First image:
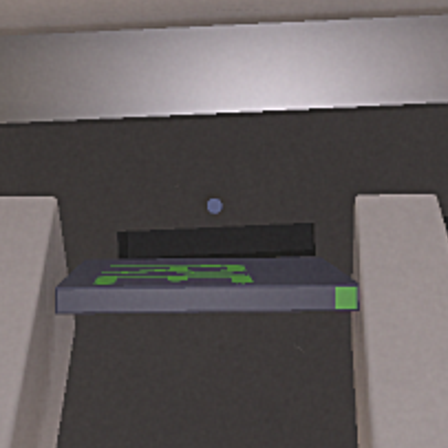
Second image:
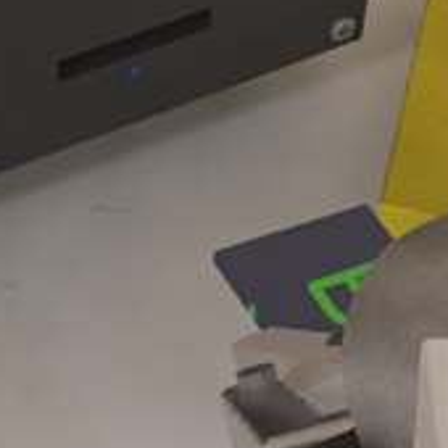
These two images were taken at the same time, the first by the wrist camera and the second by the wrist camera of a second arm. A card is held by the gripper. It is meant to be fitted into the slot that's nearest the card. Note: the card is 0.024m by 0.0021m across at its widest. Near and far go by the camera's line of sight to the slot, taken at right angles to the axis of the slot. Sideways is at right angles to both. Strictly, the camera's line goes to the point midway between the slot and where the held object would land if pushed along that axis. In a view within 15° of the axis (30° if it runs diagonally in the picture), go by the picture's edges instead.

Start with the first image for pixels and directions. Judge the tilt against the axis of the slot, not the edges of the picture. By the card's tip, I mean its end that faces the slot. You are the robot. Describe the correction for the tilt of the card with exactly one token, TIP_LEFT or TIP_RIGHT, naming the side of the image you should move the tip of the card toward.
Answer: TIP_RIGHT
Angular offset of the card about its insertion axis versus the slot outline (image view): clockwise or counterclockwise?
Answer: clockwise
